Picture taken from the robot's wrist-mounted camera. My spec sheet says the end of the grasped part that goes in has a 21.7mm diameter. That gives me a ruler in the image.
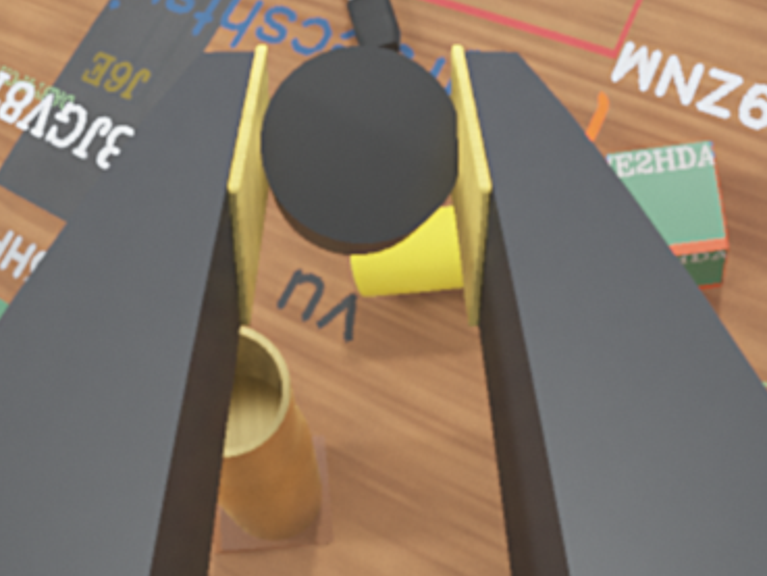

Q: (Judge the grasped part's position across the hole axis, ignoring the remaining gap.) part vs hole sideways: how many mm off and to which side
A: 26.2 mm, right
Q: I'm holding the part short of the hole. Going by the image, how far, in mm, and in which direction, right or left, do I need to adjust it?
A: 26.2 mm, left
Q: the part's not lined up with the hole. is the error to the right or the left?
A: to the right
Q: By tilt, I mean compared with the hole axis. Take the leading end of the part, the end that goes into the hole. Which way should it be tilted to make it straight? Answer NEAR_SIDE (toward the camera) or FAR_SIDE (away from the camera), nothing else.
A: NEAR_SIDE
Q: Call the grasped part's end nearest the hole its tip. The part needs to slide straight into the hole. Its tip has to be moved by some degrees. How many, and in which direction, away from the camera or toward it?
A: 15 degrees, toward the camera.
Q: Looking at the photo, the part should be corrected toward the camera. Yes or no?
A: Yes
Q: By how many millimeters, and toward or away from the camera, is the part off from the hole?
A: 10.6 mm away from the camera.
